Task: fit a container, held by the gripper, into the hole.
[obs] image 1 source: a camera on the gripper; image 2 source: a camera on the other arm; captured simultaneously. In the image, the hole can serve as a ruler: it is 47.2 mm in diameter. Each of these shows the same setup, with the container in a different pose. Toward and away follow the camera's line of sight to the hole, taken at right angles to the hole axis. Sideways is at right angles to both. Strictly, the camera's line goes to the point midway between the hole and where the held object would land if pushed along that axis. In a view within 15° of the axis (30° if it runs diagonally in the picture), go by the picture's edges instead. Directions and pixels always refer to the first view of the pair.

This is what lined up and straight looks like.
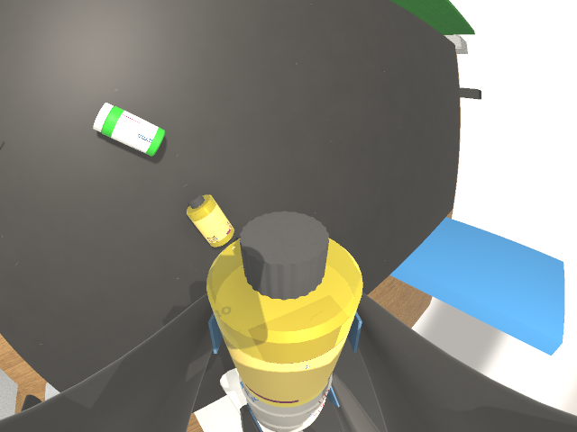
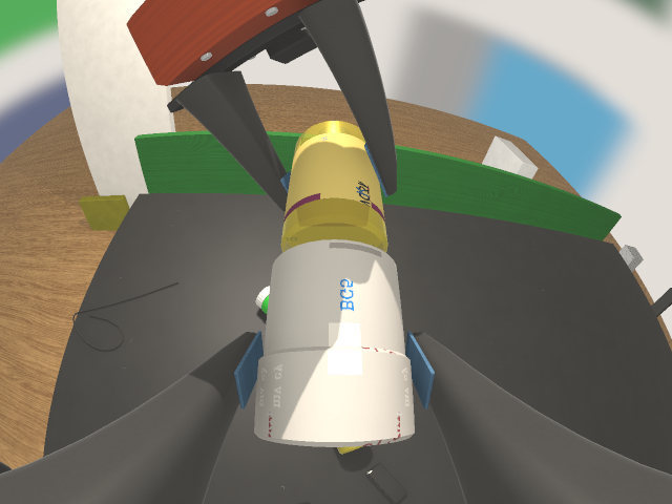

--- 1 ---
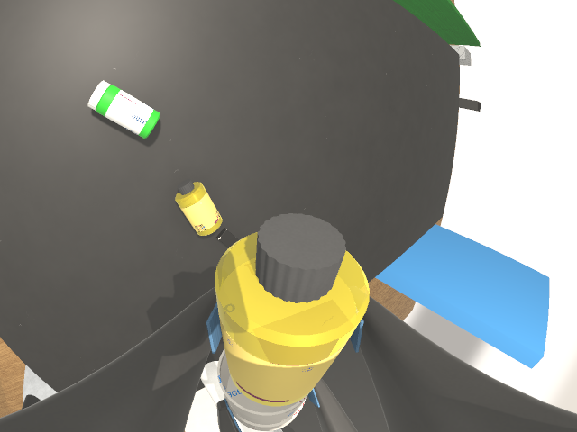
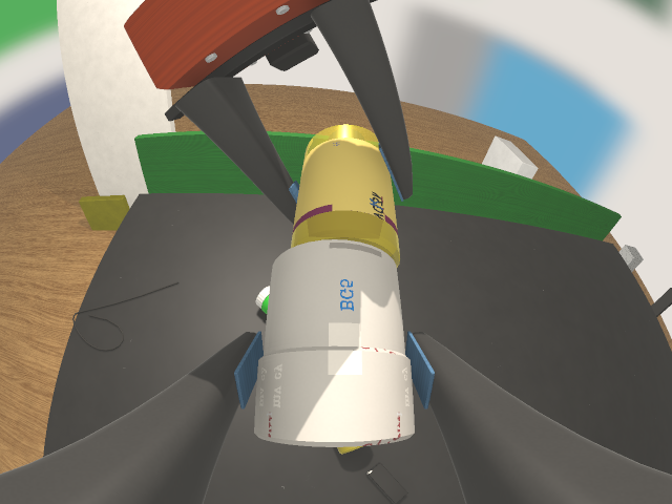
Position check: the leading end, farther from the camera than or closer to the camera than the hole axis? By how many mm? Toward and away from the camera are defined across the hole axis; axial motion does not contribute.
1.4 mm farther
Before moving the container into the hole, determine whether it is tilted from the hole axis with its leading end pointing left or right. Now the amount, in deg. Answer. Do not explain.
2° left
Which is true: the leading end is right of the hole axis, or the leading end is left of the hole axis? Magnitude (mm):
4.0 mm right
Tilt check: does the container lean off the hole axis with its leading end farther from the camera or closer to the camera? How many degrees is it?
0°
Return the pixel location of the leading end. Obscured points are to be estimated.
(274, 365)
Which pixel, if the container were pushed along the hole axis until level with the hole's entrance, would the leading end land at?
(274, 367)

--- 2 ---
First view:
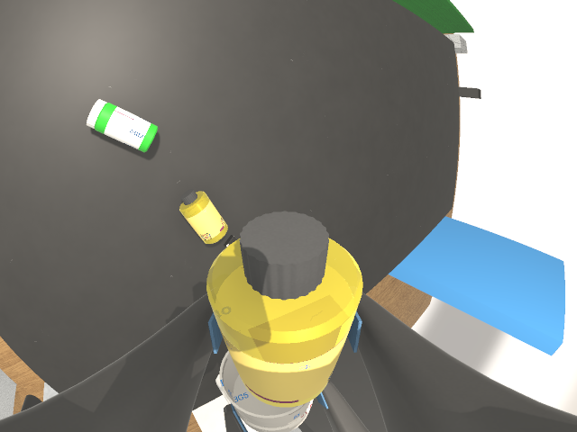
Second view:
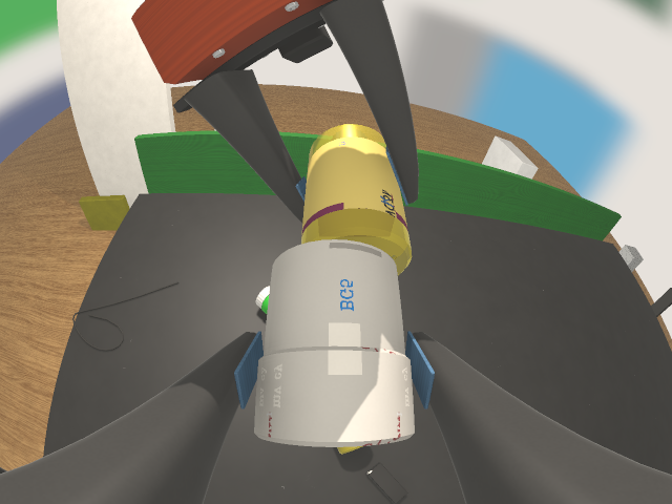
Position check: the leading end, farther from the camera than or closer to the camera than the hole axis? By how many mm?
1.2 mm farther
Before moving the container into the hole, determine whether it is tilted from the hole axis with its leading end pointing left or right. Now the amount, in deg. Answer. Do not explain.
0°
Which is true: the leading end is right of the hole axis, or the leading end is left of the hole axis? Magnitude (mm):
9.0 mm right
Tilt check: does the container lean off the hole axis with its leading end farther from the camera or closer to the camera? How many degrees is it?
0°
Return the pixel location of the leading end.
(285, 366)
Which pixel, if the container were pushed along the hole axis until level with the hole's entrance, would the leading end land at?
(285, 368)

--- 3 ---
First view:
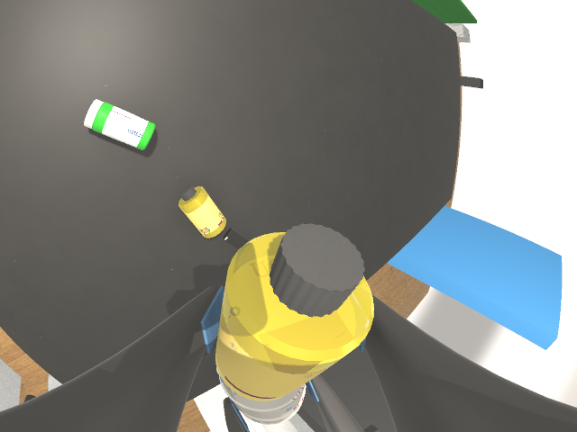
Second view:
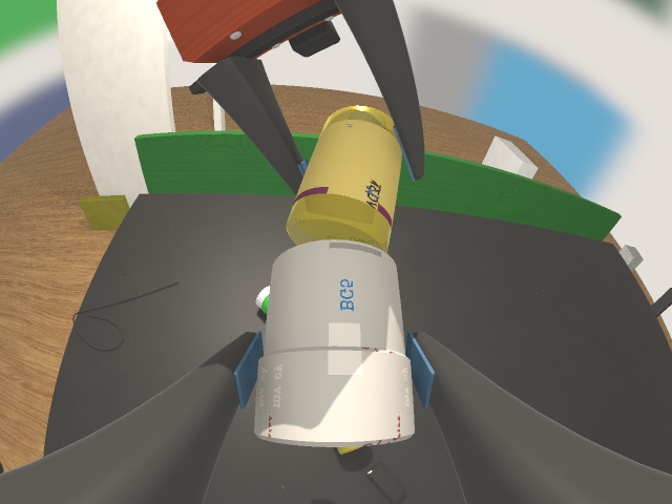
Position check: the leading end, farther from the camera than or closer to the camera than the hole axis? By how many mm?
0.5 mm farther
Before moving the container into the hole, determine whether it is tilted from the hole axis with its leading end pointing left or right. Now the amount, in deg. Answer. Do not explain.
15° left
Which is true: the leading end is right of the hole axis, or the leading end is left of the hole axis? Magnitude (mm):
0.2 mm right
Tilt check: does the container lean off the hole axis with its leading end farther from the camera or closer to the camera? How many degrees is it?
6° farther
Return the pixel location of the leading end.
(260, 359)
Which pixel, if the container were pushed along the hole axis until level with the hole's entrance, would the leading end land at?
(262, 368)

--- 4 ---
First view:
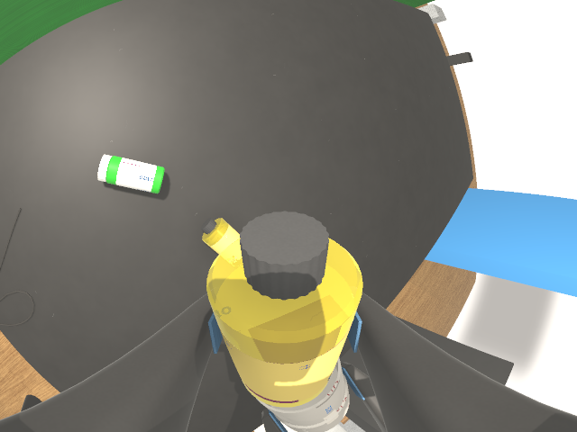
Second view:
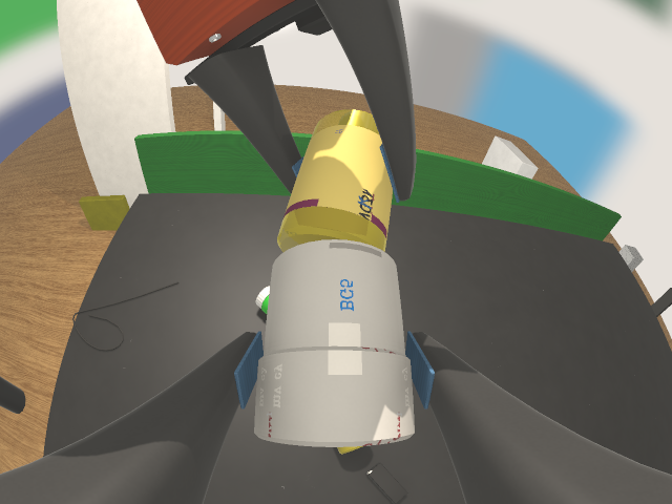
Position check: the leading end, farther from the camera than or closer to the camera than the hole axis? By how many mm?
0.4 mm closer
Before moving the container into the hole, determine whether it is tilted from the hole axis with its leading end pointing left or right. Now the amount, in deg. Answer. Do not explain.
12° left
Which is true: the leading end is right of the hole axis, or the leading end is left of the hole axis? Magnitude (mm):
2.4 mm left
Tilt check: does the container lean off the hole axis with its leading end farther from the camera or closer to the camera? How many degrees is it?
9° farther
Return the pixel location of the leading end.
(285, 366)
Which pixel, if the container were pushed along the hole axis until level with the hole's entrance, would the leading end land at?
(289, 372)
